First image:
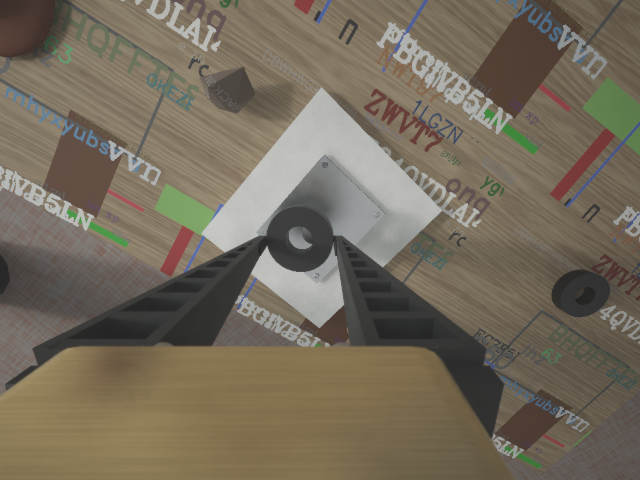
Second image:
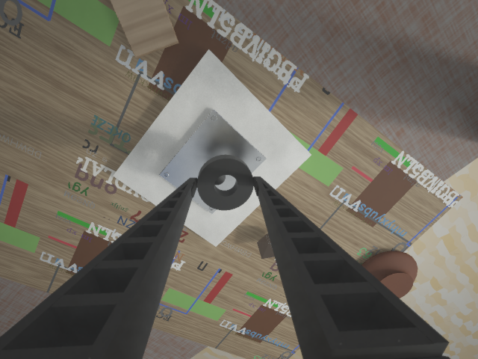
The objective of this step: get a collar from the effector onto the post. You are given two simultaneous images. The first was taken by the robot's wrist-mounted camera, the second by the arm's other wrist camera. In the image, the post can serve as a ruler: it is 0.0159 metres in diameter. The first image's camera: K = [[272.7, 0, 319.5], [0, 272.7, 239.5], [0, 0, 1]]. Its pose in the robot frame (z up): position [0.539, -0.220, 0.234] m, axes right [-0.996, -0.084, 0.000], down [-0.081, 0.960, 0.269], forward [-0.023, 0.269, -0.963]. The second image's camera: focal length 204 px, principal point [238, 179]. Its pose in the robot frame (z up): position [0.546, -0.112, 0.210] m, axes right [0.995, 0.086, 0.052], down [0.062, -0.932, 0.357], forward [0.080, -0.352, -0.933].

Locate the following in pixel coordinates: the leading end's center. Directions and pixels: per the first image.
[301, 236]
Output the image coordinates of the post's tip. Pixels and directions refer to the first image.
[313, 233]
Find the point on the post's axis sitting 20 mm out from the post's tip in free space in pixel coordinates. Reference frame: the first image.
[312, 241]
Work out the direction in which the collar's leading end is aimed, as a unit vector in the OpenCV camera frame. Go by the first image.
[0.10, -0.24, 0.97]
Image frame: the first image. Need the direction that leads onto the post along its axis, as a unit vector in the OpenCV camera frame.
[0.00, -0.27, 0.96]
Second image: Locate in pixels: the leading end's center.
[224, 180]
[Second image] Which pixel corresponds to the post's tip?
[216, 176]
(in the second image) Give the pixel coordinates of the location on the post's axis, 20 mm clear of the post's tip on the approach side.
[214, 185]
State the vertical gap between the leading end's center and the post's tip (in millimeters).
9
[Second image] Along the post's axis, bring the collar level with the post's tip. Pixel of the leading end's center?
[225, 176]
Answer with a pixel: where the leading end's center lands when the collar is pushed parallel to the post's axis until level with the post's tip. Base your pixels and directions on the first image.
[302, 233]
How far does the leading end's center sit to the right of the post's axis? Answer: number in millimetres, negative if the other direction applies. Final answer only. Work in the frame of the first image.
-7
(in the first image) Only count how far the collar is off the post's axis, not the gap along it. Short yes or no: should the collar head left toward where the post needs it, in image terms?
No
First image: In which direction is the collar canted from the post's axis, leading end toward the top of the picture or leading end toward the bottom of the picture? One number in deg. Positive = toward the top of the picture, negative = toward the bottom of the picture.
-2
